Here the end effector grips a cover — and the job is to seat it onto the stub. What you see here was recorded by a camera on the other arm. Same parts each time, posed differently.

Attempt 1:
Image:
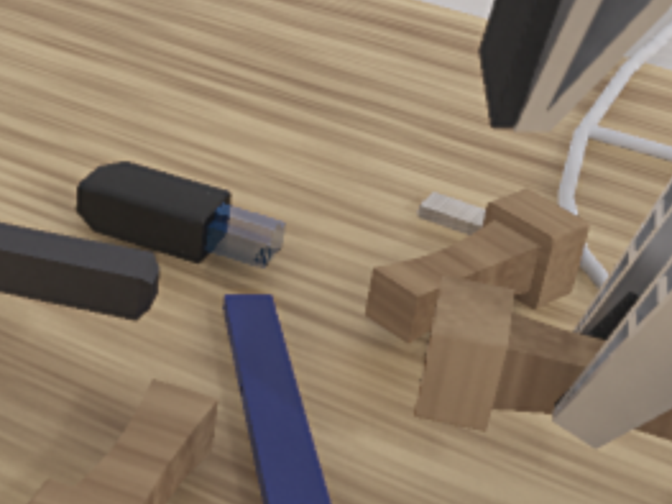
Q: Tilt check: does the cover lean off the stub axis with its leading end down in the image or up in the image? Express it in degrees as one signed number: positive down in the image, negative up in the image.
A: 0.0
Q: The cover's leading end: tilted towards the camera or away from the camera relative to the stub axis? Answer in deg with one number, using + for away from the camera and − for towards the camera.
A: 0.0
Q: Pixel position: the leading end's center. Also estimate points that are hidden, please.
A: [428, 345]
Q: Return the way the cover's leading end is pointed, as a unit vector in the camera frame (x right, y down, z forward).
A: [-0.96, -0.20, 0.20]

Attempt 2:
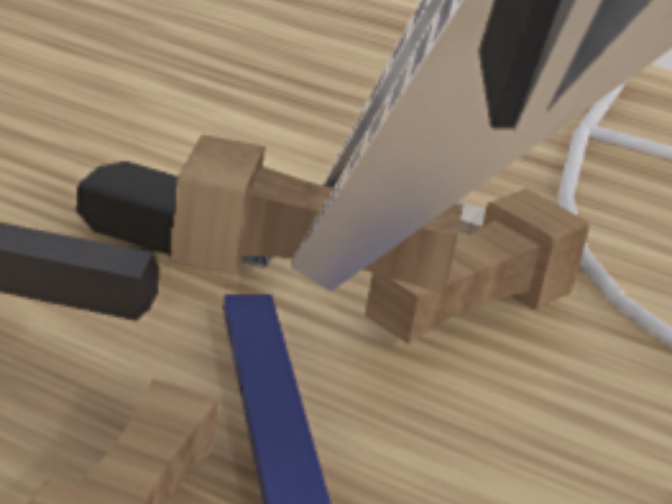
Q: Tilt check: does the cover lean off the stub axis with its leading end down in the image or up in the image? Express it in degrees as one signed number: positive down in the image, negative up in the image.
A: 0.0
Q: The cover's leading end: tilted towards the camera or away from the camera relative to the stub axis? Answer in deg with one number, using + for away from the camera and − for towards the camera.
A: 0.0
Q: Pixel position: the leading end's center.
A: [185, 197]
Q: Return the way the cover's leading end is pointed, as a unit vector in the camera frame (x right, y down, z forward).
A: [-0.96, -0.20, 0.20]

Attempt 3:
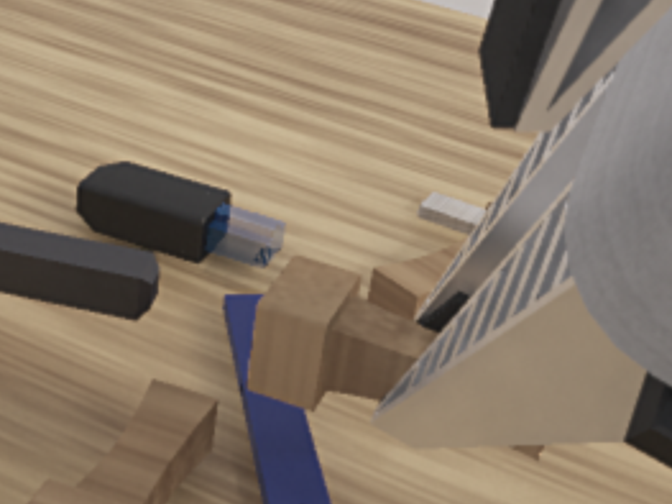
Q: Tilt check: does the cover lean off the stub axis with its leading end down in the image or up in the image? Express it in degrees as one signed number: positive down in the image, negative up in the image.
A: -5.7
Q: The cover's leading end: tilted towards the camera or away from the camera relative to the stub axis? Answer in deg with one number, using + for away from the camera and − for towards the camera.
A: 8.4
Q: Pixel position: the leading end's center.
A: [270, 321]
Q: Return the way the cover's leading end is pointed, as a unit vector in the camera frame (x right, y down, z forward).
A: [-0.90, -0.29, 0.33]

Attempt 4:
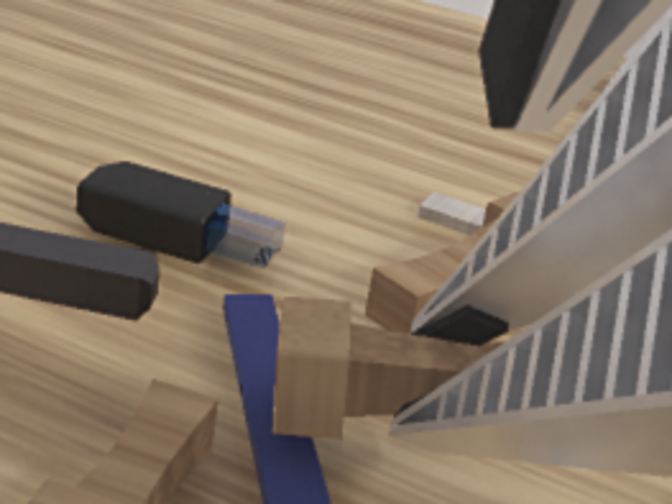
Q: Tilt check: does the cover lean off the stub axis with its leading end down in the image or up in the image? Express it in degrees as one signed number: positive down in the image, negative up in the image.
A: 7.4
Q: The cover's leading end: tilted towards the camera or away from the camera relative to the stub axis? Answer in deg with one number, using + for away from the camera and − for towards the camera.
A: -3.6
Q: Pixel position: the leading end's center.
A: [278, 364]
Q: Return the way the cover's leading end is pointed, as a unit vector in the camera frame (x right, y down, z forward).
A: [-0.99, -0.08, 0.13]

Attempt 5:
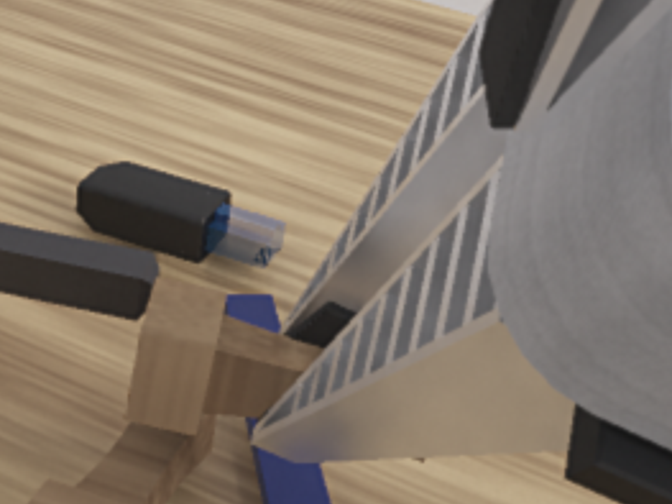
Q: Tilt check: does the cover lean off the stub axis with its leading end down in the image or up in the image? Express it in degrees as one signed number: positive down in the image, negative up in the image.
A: -0.5
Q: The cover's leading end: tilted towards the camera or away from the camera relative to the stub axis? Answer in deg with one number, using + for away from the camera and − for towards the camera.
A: -7.7
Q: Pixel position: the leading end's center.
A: [140, 347]
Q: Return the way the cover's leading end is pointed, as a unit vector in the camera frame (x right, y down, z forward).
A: [-0.98, -0.21, 0.06]
